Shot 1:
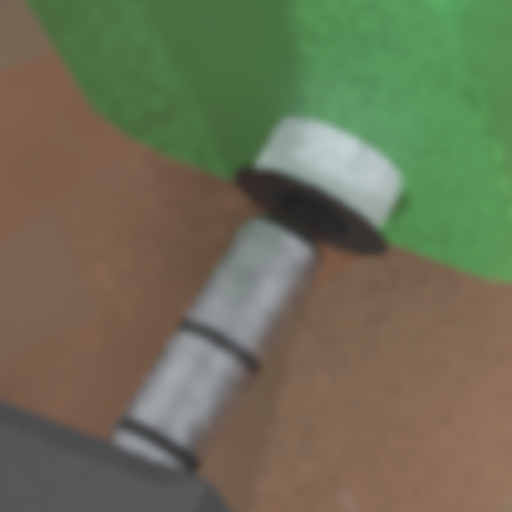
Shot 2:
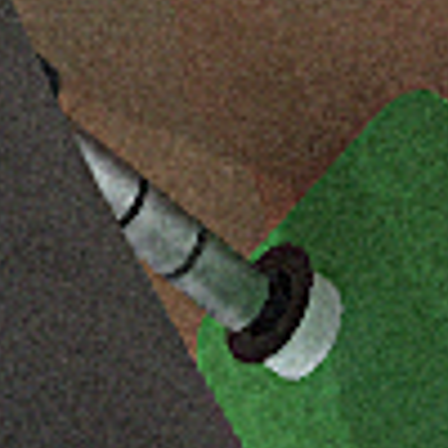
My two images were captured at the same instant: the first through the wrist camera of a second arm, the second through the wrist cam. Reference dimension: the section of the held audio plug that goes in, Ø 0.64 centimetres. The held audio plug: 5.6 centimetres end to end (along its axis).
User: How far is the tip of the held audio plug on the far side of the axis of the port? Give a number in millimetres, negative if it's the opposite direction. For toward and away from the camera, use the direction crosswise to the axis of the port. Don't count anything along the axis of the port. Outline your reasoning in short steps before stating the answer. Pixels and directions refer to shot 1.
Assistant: Shot 1: tip at (291,232), port at (310,211)
Shot 2: tip at (251,305), port at (268,302)
Let g be the gap along the axis, d the offset away from shot 1's camera, and s the offset to the right in shot 1
s ≈ -0.5 mm
In shot 1 it looks 1.9 mm out along the axis: 0.96 g + 0.28 d = 1.9
In shot 2 it looks 1.2 mm across the axis (down is positive): -0.69 d + 0.73 s = 1.2
Solving: g = 2.6 mm, d = -2.3 mm
Answer: -2.3

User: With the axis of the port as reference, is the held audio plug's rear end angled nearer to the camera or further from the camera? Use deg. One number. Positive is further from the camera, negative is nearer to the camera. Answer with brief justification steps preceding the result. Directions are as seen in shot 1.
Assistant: If it were straight, the held audio plug would be seen about 74° from end-on
It's seen about 76° from end-on
Its rear end leans 76 - 74 = 2° further from the camera, so its tip points nearer to the camera
Answer: 2

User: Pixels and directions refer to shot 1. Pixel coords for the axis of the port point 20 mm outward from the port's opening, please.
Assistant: (171,468)

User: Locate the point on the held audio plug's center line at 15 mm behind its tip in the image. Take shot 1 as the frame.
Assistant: (173,421)

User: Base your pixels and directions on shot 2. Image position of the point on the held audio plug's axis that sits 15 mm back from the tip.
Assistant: (136,212)

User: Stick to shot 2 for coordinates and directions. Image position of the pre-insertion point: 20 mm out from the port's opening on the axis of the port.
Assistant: (108,190)

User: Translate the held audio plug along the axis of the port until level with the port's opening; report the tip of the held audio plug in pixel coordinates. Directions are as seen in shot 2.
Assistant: (272,320)

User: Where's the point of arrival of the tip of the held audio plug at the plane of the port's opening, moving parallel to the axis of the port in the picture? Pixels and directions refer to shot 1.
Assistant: (308,200)

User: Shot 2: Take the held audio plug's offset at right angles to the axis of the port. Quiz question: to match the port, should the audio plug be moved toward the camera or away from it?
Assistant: Away from it

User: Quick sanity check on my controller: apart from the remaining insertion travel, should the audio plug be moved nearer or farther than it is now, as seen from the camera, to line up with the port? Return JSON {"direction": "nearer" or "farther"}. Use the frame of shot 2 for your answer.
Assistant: {"direction": "farther"}
